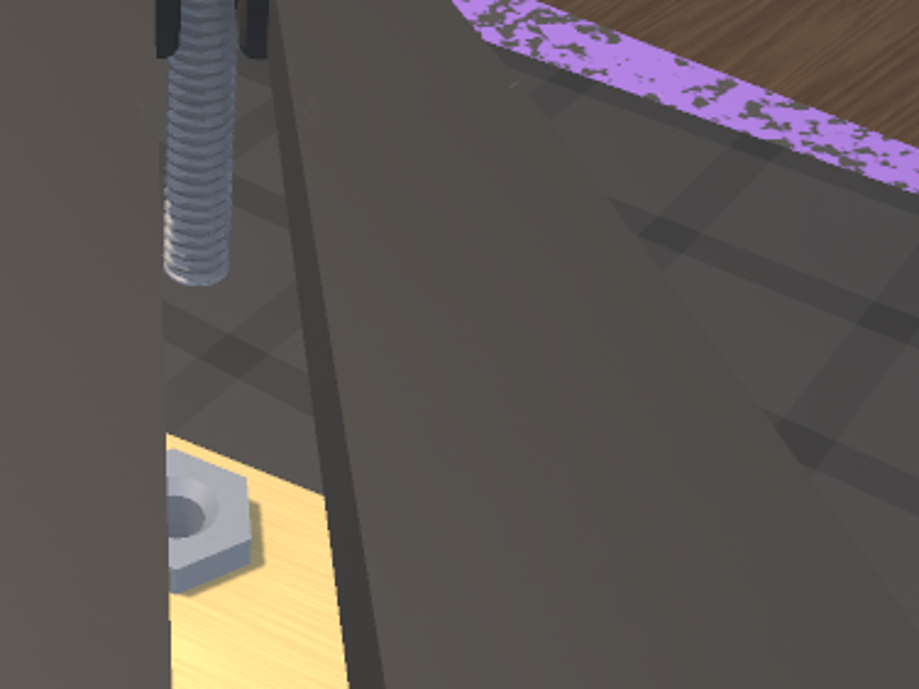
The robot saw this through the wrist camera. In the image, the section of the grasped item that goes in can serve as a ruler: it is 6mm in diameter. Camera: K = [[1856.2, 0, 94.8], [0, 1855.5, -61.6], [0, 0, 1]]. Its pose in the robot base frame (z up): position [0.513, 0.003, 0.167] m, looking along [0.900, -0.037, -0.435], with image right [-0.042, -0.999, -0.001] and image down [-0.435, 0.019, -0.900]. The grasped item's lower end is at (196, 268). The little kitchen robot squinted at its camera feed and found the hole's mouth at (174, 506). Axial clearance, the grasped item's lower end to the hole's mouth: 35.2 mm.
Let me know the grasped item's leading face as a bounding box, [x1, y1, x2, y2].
[164, 250, 227, 287]
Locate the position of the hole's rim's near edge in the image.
(174, 528)
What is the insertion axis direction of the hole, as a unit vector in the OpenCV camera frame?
[0.00, 0.90, 0.44]
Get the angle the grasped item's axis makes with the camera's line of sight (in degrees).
55.2°
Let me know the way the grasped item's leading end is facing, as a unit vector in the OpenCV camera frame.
[0.00, 0.91, 0.42]
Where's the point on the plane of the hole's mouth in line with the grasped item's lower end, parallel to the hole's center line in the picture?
(187, 564)
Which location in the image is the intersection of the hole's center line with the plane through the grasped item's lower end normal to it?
(181, 217)
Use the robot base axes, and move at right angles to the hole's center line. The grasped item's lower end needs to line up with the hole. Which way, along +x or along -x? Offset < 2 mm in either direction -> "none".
+x
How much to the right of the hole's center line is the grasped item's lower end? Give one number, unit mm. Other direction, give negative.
1
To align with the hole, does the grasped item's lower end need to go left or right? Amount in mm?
left, 1 mm
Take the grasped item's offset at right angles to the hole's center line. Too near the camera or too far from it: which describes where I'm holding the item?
Too near the camera.
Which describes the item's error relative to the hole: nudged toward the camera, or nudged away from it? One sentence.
It's nudged toward the camera.
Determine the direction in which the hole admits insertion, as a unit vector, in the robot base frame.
[0.00, 0.00, -1.00]
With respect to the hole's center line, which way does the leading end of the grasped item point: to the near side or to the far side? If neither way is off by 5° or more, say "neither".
neither
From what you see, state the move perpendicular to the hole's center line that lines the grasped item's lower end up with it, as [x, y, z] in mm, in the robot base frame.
[8.1, 0.6, 0.0]
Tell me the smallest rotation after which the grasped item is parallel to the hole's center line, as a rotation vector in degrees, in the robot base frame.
[0, -1, 0]
